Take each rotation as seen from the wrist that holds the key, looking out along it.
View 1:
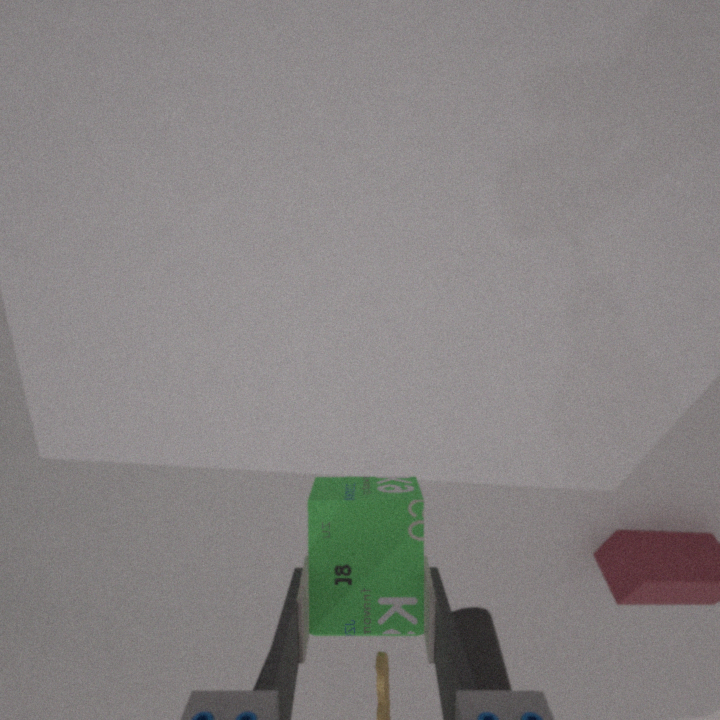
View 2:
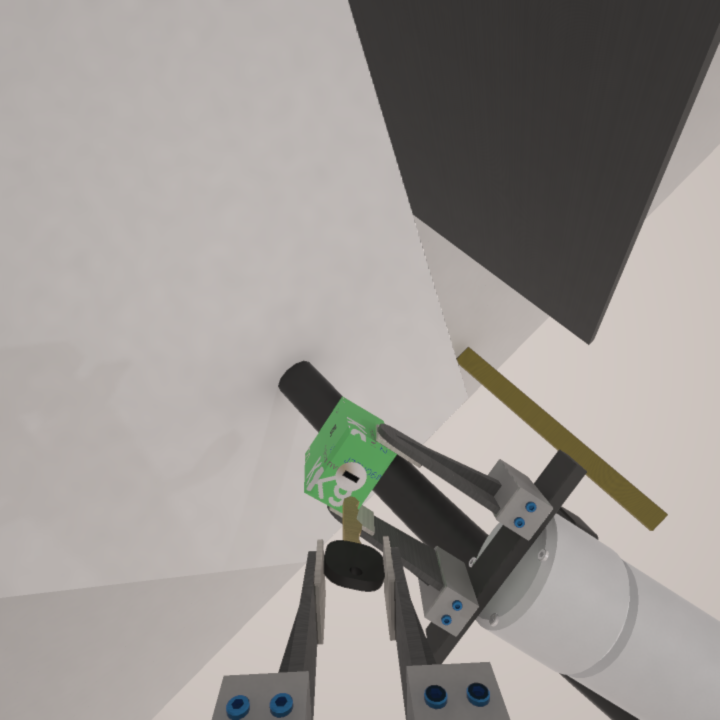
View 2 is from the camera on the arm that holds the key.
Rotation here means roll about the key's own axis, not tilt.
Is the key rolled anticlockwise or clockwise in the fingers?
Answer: clockwise

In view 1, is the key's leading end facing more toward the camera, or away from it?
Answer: toward
